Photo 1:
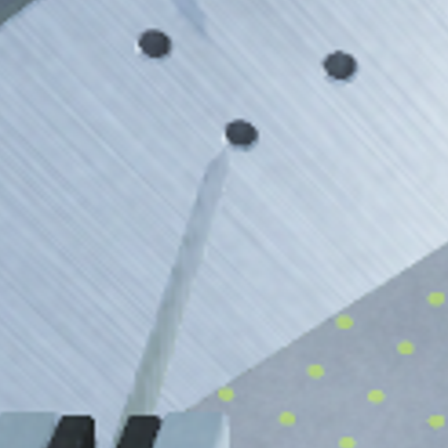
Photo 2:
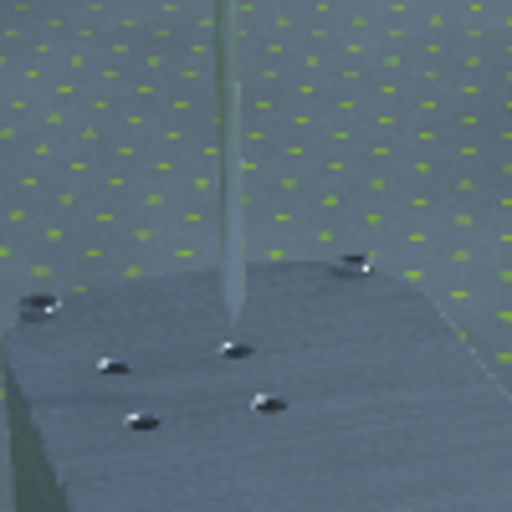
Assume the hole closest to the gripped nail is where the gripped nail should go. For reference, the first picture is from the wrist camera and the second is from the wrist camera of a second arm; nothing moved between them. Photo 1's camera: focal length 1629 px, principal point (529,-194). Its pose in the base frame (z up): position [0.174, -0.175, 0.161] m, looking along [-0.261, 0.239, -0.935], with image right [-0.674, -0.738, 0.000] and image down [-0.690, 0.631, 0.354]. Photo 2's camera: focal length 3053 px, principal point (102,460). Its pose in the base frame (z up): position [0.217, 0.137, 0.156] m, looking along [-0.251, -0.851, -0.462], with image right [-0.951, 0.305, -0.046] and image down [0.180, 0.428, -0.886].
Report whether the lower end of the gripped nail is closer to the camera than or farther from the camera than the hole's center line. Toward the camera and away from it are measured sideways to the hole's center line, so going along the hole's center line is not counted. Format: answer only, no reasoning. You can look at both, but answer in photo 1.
closer
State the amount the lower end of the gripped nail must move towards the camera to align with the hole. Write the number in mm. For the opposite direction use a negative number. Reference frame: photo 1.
-3.2
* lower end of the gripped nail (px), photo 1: (225,149)
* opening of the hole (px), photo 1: (240,136)
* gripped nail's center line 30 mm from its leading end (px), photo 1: (149,379)
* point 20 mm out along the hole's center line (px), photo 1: (199,268)
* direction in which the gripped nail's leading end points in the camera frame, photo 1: [0.00, -0.35, 0.94]
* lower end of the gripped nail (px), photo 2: (235,324)
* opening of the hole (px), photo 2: (270,403)
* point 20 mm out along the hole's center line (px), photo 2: (266,202)
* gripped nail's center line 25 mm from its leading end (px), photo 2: (226,65)
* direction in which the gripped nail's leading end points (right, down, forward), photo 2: [0.05, 0.88, 0.46]
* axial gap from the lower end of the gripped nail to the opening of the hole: 7.4 mm
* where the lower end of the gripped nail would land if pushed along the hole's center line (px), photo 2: (237,397)
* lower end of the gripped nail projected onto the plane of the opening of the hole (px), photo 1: (239,104)
